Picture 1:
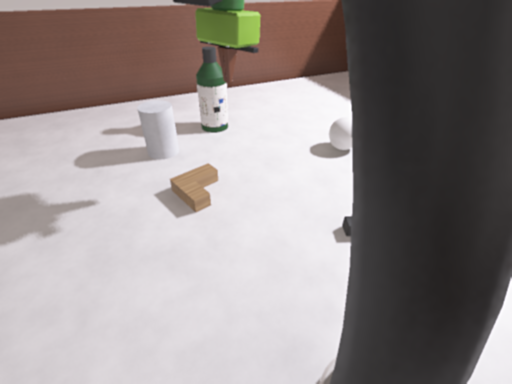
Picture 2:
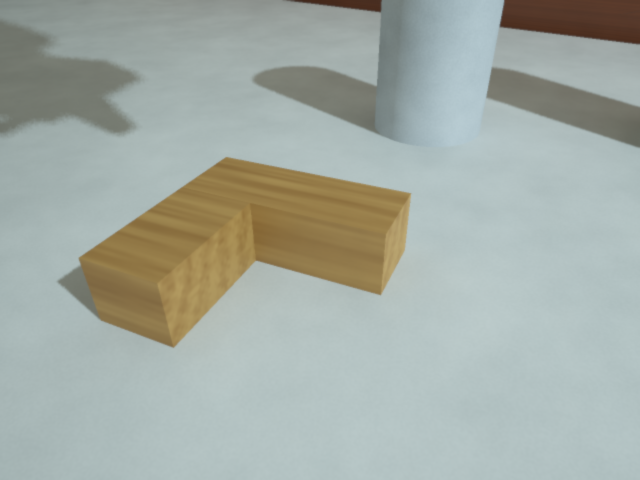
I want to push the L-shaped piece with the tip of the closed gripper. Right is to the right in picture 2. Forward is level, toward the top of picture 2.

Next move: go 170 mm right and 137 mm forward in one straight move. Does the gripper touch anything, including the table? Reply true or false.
true
